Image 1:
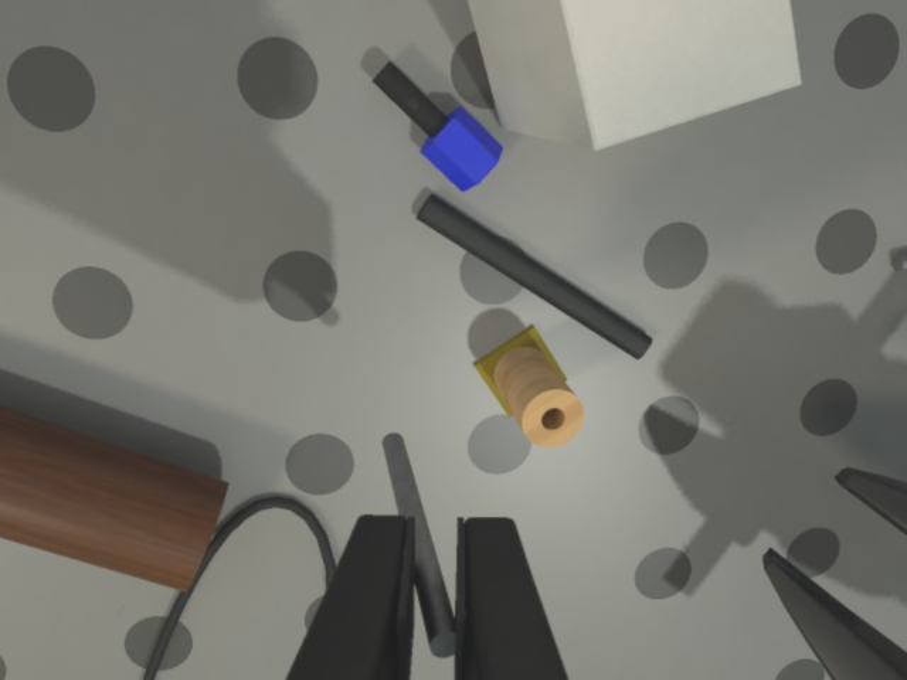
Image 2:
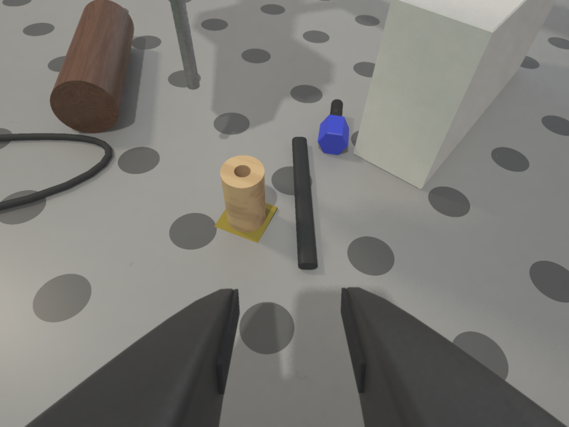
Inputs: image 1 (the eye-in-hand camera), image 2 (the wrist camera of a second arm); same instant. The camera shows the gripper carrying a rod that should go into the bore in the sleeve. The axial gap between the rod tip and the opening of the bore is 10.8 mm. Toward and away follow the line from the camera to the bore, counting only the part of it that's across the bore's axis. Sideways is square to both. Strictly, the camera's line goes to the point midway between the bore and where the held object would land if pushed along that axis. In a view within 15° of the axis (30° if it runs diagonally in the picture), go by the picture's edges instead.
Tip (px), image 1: [393, 442]
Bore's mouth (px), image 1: [553, 419]
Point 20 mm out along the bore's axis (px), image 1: [579, 457]
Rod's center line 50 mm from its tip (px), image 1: [427, 577]
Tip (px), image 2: [193, 85]
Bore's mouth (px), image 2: [242, 171]
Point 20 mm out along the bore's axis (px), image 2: [238, 131]
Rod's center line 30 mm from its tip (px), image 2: [180, 13]
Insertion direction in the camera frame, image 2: [-0.03, 0.59, 0.80]
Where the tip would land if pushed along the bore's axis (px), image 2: [197, 106]
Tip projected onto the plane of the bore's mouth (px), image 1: [387, 421]

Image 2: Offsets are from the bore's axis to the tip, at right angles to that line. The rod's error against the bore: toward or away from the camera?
Away

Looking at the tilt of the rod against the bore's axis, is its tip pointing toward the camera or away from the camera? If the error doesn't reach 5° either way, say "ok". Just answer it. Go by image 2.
ok

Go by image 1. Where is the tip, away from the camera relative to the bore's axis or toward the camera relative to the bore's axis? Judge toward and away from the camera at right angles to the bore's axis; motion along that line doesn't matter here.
Toward

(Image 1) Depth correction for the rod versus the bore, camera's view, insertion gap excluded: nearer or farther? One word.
farther

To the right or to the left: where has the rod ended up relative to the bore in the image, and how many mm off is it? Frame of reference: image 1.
To the left, 38.3 mm

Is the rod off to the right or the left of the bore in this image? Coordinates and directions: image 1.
The left
